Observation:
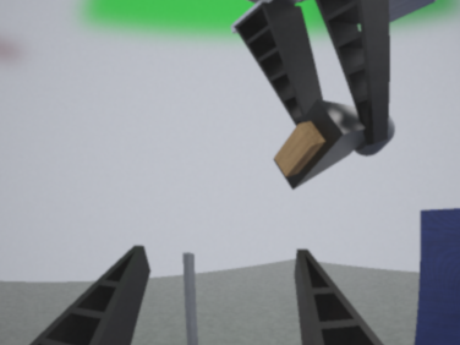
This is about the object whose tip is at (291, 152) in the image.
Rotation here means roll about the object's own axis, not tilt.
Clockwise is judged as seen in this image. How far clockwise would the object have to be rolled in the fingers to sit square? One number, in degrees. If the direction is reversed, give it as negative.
28
